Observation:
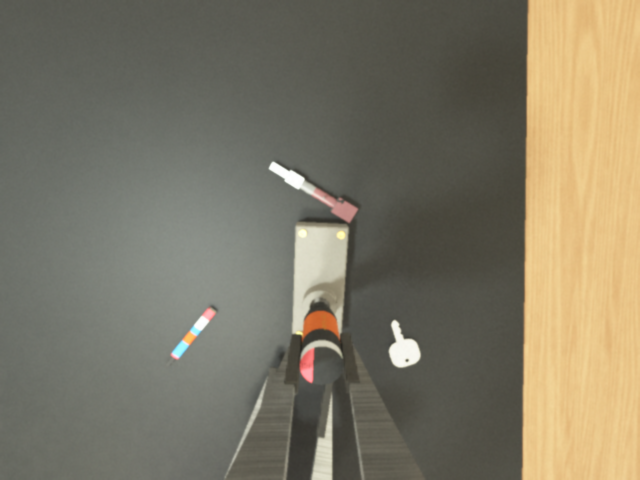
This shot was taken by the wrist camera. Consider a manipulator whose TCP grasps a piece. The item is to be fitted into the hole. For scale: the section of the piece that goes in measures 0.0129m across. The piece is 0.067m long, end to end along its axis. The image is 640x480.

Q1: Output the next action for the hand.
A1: It's lined up and straight, so guide it straight in.
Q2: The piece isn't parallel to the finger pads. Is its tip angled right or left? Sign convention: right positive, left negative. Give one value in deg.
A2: -0.5
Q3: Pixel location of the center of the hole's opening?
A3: (319, 307)
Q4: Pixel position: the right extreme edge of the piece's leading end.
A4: (328, 308)
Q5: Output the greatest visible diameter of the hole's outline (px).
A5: 20
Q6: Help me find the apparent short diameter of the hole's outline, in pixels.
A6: 18
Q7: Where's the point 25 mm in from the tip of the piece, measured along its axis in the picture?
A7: (320, 325)
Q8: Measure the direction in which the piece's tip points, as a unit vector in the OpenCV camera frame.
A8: [-0.02, -0.22, 0.98]
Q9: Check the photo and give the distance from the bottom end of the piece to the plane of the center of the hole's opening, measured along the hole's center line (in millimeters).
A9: 4.1
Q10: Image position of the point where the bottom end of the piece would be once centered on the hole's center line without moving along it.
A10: (319, 309)
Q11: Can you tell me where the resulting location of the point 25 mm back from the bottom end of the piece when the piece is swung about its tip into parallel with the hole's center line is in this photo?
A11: (320, 325)
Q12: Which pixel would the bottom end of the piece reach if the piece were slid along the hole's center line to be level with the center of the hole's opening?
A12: (319, 306)
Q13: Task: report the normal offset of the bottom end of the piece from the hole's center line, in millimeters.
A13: 0.4
